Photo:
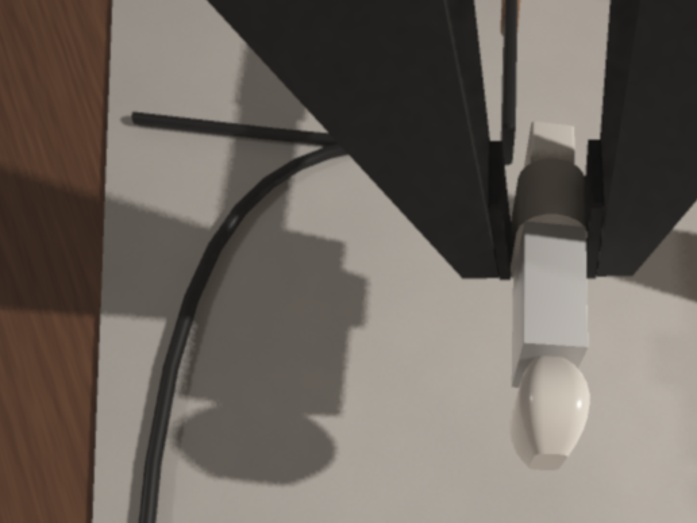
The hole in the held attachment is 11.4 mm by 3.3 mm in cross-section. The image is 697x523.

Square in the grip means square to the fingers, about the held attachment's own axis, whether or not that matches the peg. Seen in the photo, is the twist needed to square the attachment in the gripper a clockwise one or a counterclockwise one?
It's a counterclockwise twist.
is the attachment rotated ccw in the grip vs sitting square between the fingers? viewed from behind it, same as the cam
no
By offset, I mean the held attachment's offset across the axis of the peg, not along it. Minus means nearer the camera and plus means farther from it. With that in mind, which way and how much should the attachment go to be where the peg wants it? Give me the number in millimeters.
-1 mm
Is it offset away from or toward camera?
Away
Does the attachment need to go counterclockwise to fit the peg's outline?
Yes
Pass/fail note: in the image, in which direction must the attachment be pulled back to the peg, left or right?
Left
